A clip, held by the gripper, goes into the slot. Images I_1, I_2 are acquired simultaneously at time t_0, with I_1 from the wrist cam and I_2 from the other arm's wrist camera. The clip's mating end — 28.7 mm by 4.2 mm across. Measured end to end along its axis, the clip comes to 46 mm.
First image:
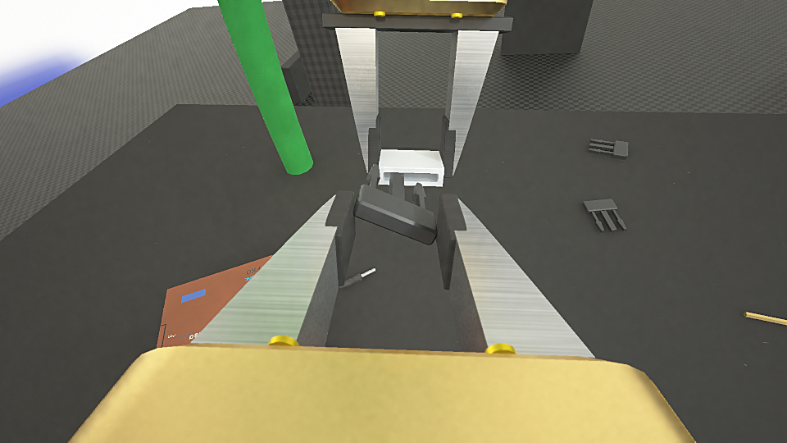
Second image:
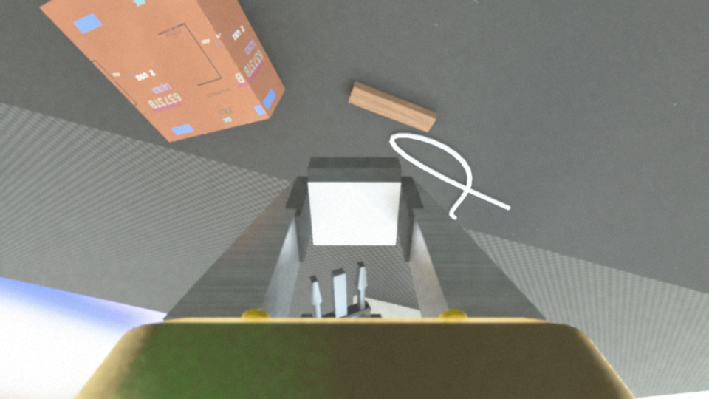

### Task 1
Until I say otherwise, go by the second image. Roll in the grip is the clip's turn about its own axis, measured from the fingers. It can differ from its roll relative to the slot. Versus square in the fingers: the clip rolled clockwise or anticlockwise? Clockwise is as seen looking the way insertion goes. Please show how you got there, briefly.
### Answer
Across its tip, its midline runs from (310, 280) to (363, 263)
Square in the fingers, that would run from (309, 271) to (366, 271)
So it's rolled about 23° clockwise
Final answer: clockwise
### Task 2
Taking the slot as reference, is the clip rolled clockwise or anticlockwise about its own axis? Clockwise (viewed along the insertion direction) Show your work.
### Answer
Across its tip, its midline runs from (310, 280) to (363, 263)
Matched to the slot, that would run from (309, 271) to (366, 271)
So it's rolled about 23° clockwise
Final answer: clockwise
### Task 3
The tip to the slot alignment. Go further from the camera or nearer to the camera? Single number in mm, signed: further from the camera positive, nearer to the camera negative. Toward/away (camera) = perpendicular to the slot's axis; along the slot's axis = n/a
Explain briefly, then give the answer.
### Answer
The second image: tip at (338, 271), slot at (354, 237)
The first image: tip at (396, 177), slot at (410, 177)
Let g be the gap along the axis, d the offset away from the second image's camera, and s the offset to the right in the second image
s ≈ -7.7 mm
In the second image it looks 15.4 mm out along the axis: 0.78 g - 0.63 d - 0.02 s = 15.4
In the first image it looks -0.3 mm out along the axis: 0.37 g + 0.92 d + 0.13 s = -0.3
Solving: g = 15.2 mm, d = -5.4 mm
Final answer: 5.4
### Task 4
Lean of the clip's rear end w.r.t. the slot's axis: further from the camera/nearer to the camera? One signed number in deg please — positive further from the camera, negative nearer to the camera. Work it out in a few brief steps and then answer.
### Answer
Tip at (338, 271)
30 mm back along its center line: (340, 314)
If it were straight, that would be at (339, 314)
The difference has a component of 0.0 px nearer to the camera
At about 1.67 px/mm, that's 0.0 / 1.67 = 0.0 mm
Its rear end leans asin(0.0 / 30) = 0° that way
Final answer: 0
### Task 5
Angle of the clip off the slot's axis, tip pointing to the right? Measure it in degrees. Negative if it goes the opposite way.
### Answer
0
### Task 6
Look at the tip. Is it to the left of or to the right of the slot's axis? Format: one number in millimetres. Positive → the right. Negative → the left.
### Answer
-7.7
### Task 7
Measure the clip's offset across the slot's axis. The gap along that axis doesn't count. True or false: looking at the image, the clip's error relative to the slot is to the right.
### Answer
False
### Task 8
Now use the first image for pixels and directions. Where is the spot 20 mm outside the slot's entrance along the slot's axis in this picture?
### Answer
(411, 192)
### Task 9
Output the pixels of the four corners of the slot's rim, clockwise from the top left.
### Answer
(383, 172), (438, 173), (438, 182), (383, 180)
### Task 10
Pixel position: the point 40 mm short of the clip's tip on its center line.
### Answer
(396, 216)
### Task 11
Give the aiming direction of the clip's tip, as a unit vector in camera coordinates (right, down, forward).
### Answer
[0.01, -0.49, 0.87]
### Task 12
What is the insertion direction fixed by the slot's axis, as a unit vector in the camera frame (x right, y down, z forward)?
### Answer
[0.02, -0.49, 0.87]
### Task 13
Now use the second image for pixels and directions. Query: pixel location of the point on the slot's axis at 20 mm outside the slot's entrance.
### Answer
(354, 270)
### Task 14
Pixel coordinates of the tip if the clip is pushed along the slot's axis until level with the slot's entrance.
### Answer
(337, 245)
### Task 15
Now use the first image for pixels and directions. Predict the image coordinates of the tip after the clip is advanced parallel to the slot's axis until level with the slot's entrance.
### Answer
(397, 166)
